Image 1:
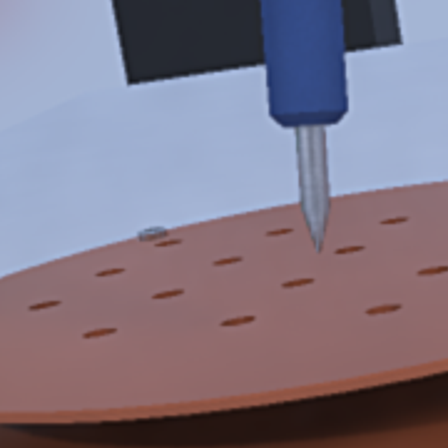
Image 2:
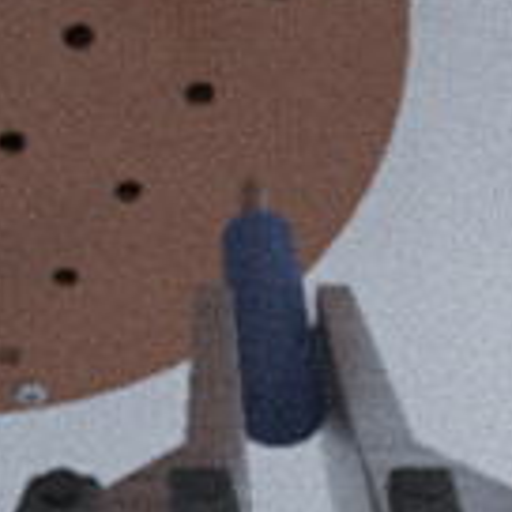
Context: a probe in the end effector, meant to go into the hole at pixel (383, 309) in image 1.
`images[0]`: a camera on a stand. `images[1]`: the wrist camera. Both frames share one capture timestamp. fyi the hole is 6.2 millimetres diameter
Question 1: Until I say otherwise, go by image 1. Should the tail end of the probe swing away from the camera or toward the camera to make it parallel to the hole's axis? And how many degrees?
8.0 degrees toward
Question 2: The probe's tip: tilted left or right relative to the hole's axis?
Left
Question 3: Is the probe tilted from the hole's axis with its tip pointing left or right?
Left
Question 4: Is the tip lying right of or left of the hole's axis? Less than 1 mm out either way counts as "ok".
Left
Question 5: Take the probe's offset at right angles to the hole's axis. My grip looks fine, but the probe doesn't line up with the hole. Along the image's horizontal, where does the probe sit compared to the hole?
To the left of it.
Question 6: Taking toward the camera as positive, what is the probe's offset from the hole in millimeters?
9 mm
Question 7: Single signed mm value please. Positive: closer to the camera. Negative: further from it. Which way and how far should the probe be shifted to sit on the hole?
-9
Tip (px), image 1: (319, 252)
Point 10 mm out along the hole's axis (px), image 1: (373, 250)
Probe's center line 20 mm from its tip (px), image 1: (309, 125)
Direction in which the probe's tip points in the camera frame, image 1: [0.07, 1.00, 0.03]
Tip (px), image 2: (248, 174)
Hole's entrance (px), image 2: (199, 94)
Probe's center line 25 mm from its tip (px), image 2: (259, 251)
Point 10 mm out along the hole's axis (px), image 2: (207, 124)
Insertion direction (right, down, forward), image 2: [-0.12, -0.59, 0.80]
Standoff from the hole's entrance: 13 mm
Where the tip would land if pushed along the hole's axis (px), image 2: (236, 134)
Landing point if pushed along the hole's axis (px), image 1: (332, 330)
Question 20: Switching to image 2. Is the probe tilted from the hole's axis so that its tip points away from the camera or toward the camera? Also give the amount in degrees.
8.4 degrees away
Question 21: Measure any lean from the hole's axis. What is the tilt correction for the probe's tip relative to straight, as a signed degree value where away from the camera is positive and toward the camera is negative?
-8.4°
